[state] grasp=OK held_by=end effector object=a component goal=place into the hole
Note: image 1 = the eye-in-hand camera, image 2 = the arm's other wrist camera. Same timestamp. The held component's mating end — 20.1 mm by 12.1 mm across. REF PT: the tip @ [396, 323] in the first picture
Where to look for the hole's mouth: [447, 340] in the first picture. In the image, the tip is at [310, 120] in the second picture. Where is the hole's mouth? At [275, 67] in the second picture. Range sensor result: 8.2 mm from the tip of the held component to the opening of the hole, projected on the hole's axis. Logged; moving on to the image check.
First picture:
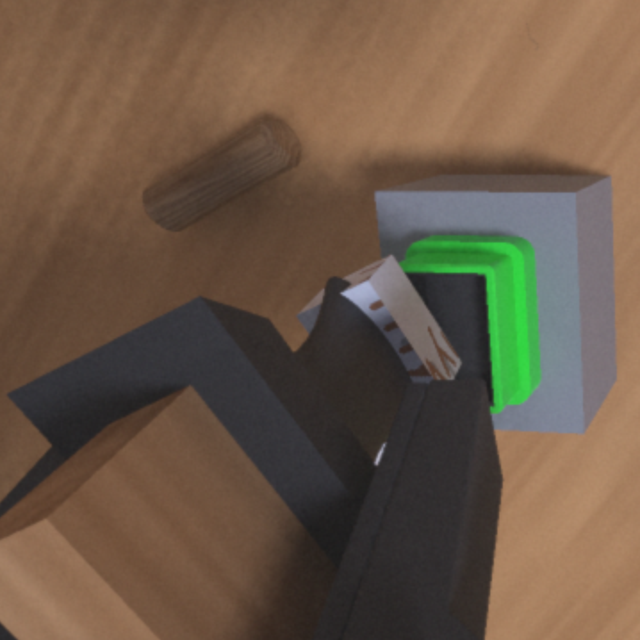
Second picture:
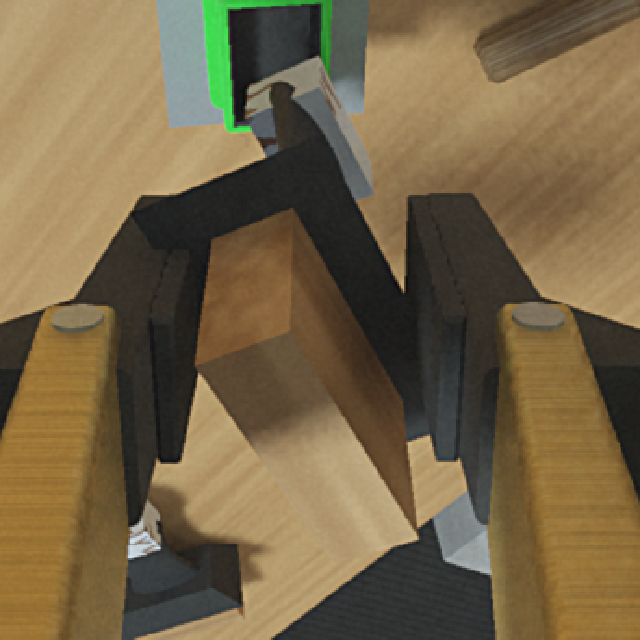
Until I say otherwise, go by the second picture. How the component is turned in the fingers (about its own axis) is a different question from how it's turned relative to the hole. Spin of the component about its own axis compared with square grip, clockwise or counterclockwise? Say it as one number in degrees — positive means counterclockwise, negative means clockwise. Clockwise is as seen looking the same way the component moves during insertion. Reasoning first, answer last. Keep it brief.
Across its tip, its midline runs from [278, 133] to [343, 106]
Square in the fingers, that would run from [275, 120] to [346, 120]
So it's rolled about 25° counterclockwise
Answer: 25
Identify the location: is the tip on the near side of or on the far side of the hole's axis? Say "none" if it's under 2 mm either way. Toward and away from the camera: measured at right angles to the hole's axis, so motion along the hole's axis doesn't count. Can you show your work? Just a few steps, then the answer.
The second picture: tip at [310, 120], hole at [275, 67]
The first picture: tip at [396, 323], hole at [447, 340]
Let g be the gap along the axis, d the offset away from the second picture's camera, and s the offset to the right in the second picture
s ≈ 3.7 mm
In the second picture it looks 9.3 mm out along the axis: 0.56 g + 0.83 d - 0.02 s = 9.3
In the first picture it looks 4.6 mm out along the axis: 0.46 g - 0.38 d + 0.8 s = 4.6
Solving: g = 8.3 mm, d = 5.7 mm
Answer: far side
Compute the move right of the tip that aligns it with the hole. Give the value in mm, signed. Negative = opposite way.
-3.7
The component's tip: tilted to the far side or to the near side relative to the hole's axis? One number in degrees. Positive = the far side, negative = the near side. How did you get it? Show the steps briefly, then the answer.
If it were straight, the component would be seen about 37° from end-on
It's seen about 28° from end-on
Its rear end leans 37 - 28 = 9° to the near side, so its tip points to the far side
Answer: 9
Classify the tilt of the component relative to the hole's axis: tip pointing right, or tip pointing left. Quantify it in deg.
right, 6°
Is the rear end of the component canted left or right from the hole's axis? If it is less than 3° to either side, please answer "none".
left
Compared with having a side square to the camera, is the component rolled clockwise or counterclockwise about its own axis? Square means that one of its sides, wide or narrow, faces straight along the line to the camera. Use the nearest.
counterclockwise
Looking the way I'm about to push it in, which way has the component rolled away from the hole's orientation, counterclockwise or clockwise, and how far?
Counterclockwise, 25°.
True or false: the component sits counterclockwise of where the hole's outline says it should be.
True.
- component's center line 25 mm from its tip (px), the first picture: [340, 401]
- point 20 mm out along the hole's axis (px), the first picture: [393, 379]
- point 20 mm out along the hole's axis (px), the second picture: [291, 142]
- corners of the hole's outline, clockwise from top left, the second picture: [231, 12], [317, 6], [316, 118], [236, 124]
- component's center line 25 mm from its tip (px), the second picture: [311, 204]
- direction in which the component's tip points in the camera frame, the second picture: [-0.01, -0.53, 0.85]
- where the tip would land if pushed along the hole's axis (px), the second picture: [303, 91]
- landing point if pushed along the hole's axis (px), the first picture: [418, 310]
